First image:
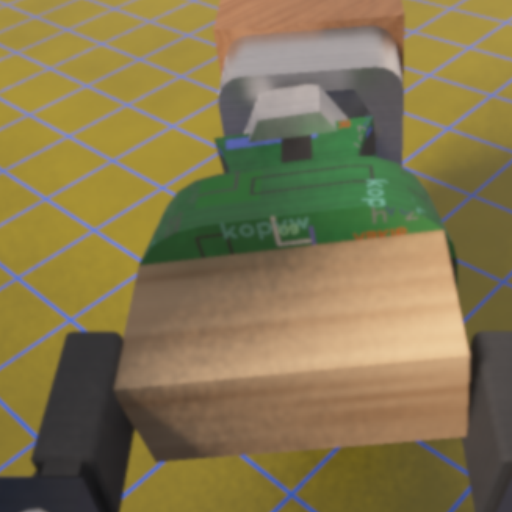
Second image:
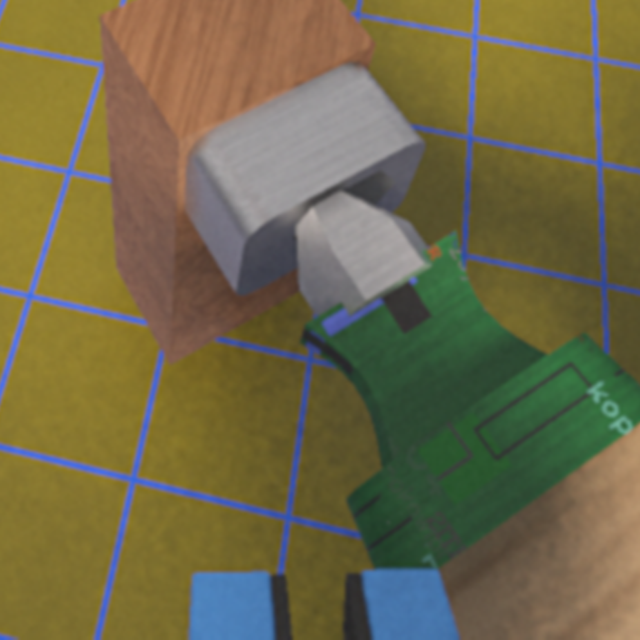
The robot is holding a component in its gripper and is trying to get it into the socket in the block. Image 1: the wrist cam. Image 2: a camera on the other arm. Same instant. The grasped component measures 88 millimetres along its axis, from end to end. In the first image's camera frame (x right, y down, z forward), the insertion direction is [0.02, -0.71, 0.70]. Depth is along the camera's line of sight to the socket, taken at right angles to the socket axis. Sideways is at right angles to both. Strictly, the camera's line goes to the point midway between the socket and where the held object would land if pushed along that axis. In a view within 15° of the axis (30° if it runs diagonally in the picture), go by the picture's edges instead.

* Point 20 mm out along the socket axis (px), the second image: [403, 290]
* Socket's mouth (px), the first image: [328, 134]
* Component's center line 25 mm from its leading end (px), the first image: [297, 171]
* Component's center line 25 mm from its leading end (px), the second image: [398, 318]
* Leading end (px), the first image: [297, 107]
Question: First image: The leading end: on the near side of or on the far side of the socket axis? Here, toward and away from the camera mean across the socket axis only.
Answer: Near side
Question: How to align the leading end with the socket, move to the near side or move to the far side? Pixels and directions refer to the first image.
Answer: Far side
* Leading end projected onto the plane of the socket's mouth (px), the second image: [322, 207]
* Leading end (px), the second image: [323, 209]
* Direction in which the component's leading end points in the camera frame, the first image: [0.00, -0.74, 0.67]
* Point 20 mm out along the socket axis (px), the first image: [329, 180]
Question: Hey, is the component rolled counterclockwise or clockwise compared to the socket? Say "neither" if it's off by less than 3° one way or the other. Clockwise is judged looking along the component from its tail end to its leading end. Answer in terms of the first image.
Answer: Counterclockwise
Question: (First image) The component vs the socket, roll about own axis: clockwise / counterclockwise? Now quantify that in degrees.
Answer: 4° counterclockwise
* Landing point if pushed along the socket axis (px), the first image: [297, 106]
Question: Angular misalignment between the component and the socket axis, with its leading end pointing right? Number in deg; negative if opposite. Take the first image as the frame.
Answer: -1
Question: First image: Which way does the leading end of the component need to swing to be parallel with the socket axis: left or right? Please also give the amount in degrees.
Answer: 1° right
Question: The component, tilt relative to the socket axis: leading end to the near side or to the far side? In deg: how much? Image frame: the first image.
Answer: 3° to the near side
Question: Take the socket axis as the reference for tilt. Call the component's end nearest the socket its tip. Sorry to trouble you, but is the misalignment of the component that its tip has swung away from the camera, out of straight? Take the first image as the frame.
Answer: No
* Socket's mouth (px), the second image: [345, 209]
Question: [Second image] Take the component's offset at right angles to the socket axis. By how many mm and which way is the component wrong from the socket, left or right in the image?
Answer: 4 mm left
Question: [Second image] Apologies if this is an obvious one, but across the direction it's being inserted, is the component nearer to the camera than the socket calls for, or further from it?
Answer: nearer
